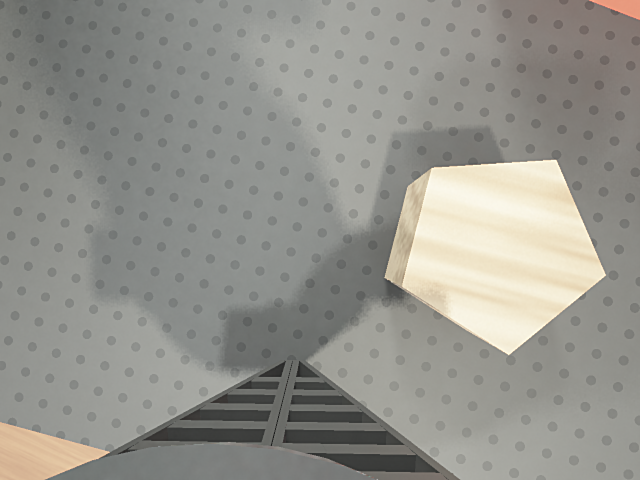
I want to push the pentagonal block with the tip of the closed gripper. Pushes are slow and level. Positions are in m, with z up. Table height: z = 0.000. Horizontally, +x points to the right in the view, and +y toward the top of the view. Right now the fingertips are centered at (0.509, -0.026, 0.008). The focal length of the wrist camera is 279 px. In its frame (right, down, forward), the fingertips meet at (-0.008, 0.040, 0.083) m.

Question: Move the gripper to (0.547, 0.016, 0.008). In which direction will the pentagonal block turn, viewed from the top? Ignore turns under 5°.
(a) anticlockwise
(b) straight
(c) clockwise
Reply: c

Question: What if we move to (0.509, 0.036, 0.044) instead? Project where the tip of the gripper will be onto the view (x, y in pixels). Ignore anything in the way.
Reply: (269, 105)

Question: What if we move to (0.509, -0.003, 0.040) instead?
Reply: (272, 325)

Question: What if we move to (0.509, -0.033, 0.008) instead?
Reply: (293, 397)
